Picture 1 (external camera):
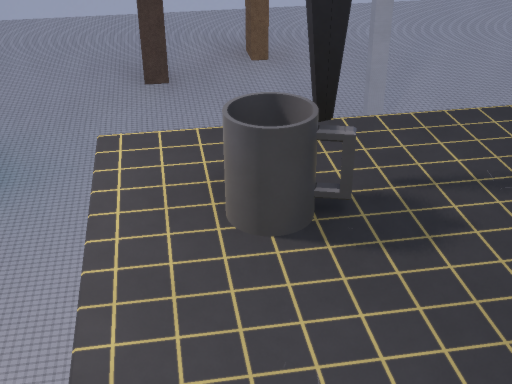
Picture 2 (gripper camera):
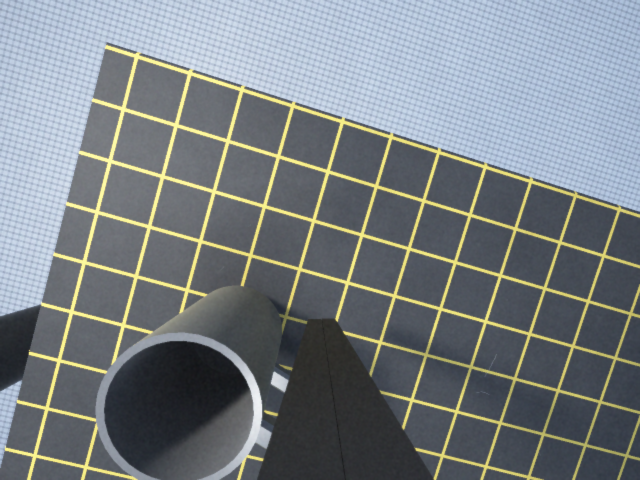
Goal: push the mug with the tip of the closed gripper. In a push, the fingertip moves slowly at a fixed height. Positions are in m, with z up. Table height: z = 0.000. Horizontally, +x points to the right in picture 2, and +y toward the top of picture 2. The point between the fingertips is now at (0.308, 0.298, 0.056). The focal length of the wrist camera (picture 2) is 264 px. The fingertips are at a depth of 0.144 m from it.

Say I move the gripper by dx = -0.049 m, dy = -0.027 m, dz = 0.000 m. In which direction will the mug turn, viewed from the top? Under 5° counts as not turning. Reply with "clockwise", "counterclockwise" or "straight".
straight

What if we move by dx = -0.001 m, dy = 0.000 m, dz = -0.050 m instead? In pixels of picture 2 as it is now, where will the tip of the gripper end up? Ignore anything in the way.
(317, 297)

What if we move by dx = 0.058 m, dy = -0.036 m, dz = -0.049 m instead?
(396, 344)

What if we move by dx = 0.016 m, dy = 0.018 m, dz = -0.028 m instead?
(343, 278)

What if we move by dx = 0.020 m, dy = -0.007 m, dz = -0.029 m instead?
(350, 317)

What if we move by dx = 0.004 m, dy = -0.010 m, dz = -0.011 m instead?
(326, 332)

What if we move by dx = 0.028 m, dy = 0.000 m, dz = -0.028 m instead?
(362, 306)
